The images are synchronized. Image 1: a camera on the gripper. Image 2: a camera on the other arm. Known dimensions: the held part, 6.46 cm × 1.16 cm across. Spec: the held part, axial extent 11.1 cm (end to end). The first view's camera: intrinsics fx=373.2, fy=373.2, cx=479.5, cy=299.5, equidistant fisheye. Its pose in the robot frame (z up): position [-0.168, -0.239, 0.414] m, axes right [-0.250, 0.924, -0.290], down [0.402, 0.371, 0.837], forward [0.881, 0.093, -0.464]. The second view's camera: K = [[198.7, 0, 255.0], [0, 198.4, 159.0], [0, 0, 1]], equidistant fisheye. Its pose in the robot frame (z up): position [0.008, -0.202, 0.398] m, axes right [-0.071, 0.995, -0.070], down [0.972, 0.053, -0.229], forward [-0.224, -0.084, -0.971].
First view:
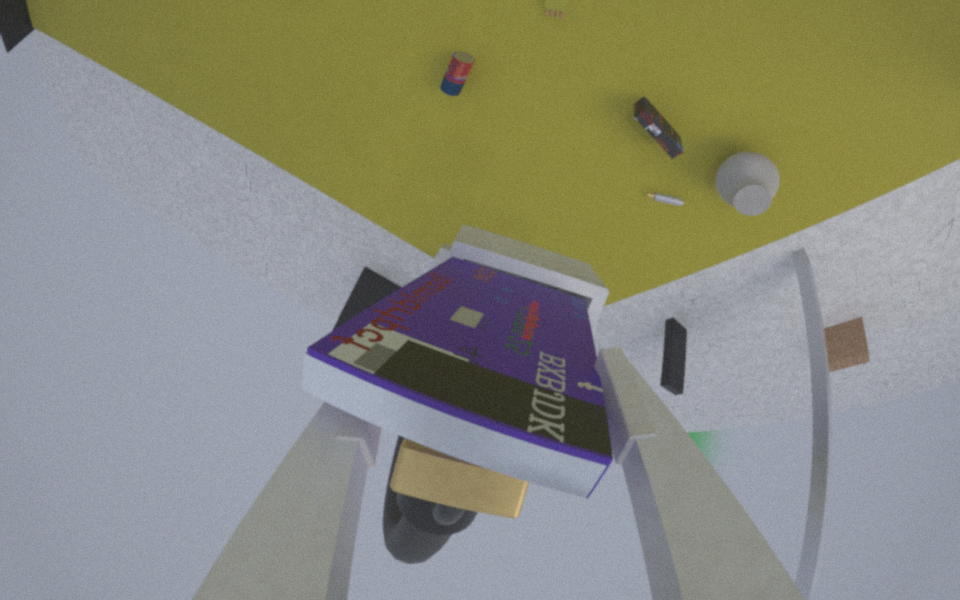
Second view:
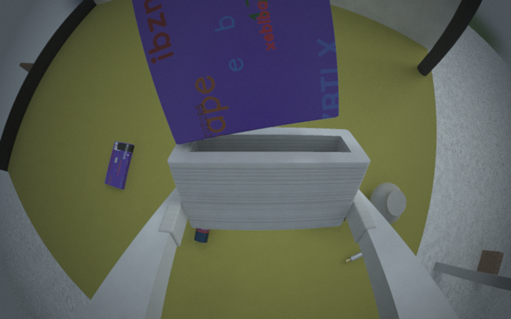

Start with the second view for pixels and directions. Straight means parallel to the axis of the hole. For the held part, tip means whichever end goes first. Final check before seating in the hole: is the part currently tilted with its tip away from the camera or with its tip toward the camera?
It is tilted with its tip 2.5° toward the camera.
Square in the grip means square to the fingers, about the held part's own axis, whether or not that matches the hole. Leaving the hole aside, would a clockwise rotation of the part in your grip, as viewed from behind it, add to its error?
Yes
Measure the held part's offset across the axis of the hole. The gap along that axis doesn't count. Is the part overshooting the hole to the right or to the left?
left
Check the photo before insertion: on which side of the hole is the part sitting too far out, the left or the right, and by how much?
The left, 6.4 mm
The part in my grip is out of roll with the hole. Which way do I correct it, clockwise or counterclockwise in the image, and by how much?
Clockwise, by 1.5°.
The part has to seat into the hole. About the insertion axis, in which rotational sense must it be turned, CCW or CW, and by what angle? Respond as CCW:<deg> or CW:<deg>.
CW:1.5
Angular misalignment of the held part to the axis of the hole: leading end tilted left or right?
Right
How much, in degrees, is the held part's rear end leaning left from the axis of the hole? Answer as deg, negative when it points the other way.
10.5
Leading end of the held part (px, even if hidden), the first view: (515, 289)
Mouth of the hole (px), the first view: (525, 291)
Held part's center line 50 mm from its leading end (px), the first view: (497, 326)
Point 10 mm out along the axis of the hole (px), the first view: (527, 298)
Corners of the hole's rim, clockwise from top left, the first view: (463, 258), (592, 298), (582, 321), (456, 283)
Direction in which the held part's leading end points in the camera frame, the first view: [0.21, -0.28, 0.94]
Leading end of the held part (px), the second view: (255, 124)
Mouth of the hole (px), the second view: (271, 142)
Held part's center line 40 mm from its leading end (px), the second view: (234, 22)
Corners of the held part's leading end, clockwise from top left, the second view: (185, 134), (328, 109), (336, 117), (178, 144)
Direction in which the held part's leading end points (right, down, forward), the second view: [0.18, 0.82, 0.54]
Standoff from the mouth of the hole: 7.1 mm
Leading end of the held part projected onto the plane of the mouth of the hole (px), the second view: (255, 140)
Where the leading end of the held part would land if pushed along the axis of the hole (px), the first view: (514, 283)
